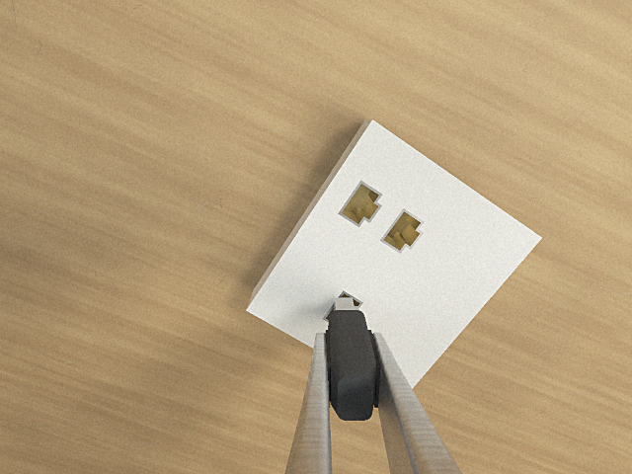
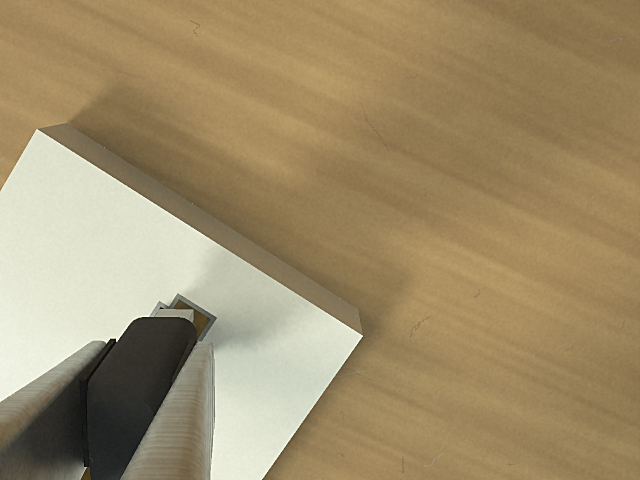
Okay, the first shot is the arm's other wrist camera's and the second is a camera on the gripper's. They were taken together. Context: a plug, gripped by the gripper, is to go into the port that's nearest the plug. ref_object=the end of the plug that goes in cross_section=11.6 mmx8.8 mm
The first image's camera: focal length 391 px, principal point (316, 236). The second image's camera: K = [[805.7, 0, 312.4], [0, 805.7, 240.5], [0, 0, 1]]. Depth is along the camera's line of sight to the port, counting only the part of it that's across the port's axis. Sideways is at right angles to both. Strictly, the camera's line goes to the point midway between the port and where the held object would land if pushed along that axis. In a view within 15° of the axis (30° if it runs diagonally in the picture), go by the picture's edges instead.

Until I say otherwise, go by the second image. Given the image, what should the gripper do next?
Turn the plug 33° clockwise, as seen from its rear end. Then slide it straight in.
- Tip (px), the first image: (343, 311)
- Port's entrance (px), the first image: (342, 310)
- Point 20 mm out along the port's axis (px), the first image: (346, 339)
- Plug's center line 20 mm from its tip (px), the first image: (347, 341)
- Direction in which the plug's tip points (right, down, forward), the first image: [0.00, -0.30, 0.95]
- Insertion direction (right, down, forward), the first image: [0.00, -0.30, 0.95]
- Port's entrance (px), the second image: (178, 334)
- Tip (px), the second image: (177, 337)
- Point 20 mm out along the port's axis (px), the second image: (160, 370)
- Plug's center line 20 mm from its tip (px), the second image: (158, 374)
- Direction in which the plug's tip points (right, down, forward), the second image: [0.00, -0.20, 0.98]
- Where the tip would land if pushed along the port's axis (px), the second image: (178, 335)
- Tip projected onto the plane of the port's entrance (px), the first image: (342, 310)
